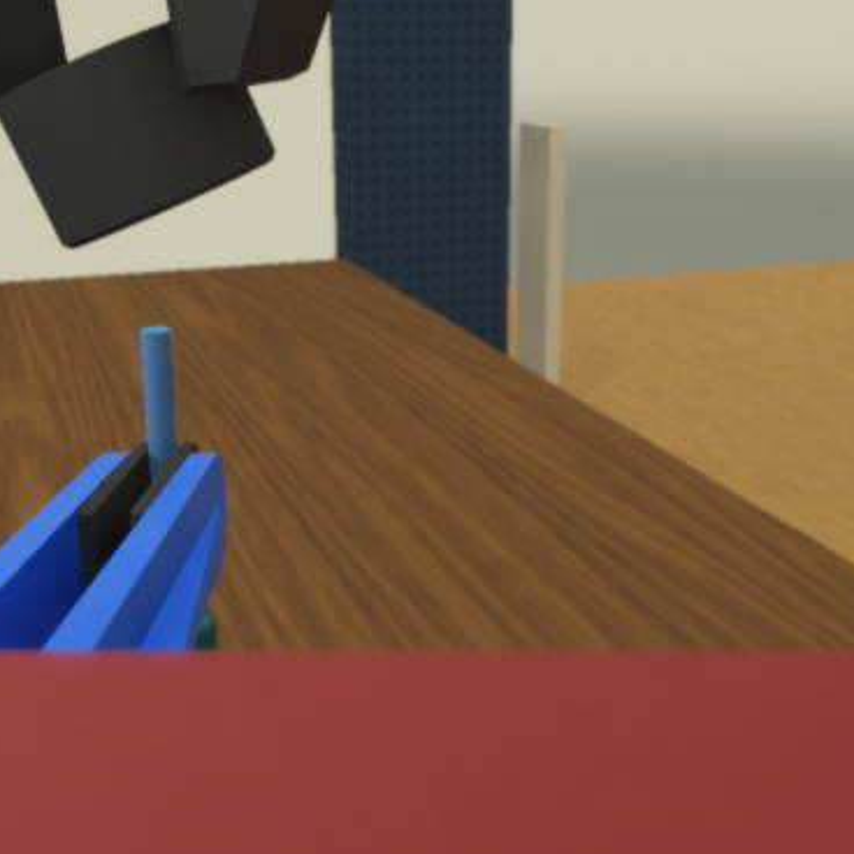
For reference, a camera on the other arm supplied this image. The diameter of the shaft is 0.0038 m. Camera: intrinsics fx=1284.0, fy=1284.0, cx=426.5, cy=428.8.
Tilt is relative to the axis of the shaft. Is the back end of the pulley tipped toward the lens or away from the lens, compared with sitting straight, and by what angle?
Away from the lens, 6°
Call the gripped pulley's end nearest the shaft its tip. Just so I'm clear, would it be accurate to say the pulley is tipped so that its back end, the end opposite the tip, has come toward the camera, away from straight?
No
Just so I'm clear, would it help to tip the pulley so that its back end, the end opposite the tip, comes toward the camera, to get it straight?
Yes
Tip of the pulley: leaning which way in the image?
Right
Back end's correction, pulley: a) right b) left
a
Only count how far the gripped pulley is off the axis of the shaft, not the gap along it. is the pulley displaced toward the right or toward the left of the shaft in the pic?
toward the right
